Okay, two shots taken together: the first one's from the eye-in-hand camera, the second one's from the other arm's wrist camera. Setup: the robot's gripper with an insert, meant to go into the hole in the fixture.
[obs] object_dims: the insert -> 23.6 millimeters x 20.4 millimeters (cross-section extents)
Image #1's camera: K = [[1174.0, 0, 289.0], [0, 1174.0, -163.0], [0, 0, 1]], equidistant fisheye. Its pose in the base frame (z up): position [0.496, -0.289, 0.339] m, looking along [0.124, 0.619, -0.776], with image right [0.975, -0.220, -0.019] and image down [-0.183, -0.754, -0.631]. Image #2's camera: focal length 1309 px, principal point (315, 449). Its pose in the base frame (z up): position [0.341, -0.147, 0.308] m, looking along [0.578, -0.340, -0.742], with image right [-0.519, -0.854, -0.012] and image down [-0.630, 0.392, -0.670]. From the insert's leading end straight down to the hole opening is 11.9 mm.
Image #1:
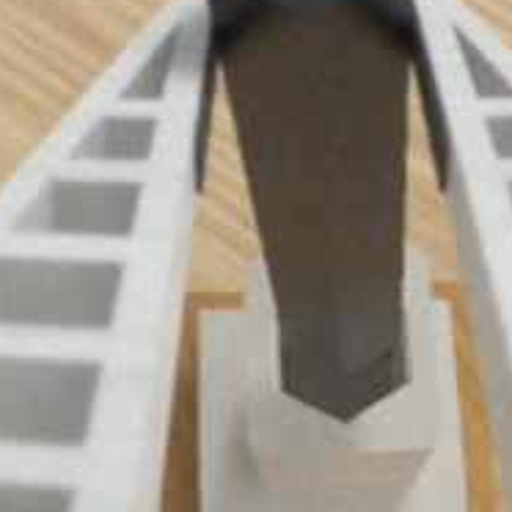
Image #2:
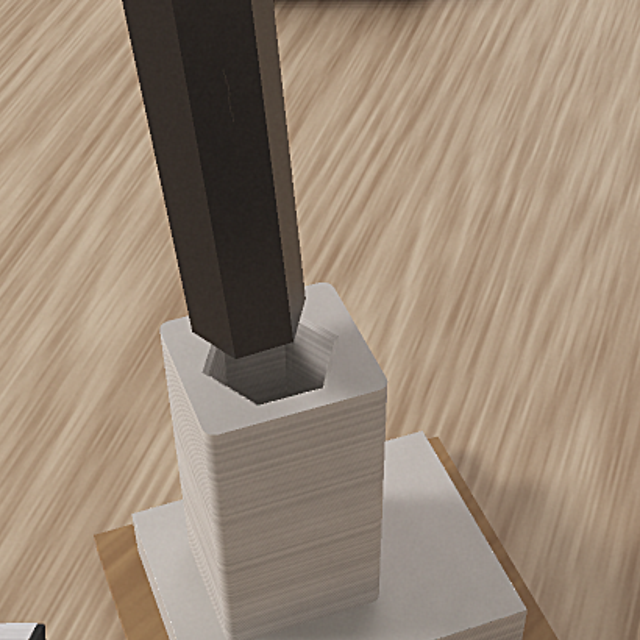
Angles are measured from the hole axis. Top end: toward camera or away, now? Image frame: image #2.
toward
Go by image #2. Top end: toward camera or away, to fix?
away
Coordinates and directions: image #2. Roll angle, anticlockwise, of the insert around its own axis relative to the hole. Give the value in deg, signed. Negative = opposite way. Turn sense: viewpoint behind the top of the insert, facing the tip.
-2
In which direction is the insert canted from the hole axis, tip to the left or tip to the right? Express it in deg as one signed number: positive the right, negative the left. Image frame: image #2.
4
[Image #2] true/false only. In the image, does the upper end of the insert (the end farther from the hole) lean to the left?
true
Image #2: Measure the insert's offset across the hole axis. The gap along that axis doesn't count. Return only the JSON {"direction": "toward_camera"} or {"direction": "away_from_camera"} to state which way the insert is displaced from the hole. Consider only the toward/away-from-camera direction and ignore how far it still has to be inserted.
{"direction": "toward_camera"}
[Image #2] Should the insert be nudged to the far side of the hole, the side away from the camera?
Yes
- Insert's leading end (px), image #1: (342, 314)
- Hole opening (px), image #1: (341, 351)
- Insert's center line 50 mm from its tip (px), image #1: (330, 191)
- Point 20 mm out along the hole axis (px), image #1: (343, 324)
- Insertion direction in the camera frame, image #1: [0.02, 0.63, 0.78]
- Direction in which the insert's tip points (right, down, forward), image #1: [0.07, 0.69, 0.72]
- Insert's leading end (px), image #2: (249, 315)
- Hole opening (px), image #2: (271, 354)
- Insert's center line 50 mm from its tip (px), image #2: (216, 108)
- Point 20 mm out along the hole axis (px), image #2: (267, 279)
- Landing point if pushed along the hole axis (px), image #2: (252, 358)
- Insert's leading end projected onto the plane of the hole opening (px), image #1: (341, 331)
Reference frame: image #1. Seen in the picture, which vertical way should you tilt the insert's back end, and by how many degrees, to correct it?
Down, 5°
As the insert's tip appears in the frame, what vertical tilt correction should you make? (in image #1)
Tip tilted up
